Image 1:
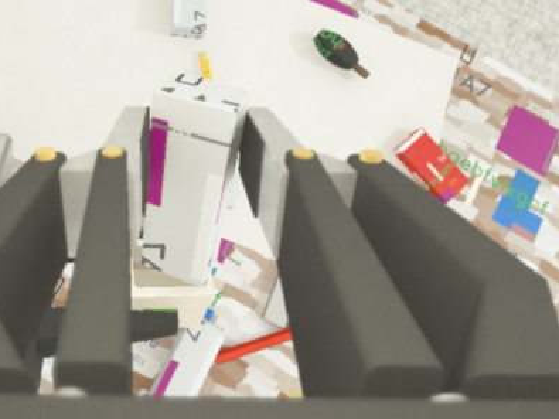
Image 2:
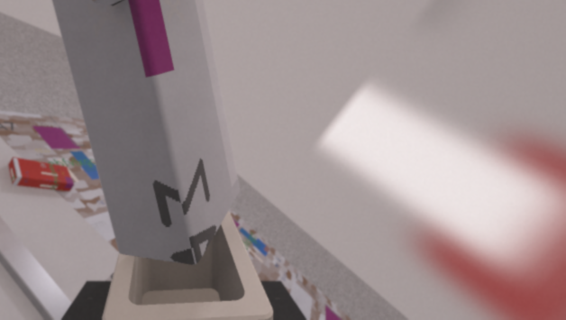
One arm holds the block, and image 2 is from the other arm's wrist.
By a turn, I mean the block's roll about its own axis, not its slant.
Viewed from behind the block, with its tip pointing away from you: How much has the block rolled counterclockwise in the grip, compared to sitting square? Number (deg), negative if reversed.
-23
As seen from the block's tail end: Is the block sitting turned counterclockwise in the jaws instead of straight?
no
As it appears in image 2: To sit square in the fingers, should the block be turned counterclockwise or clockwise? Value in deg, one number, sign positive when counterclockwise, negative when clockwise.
23
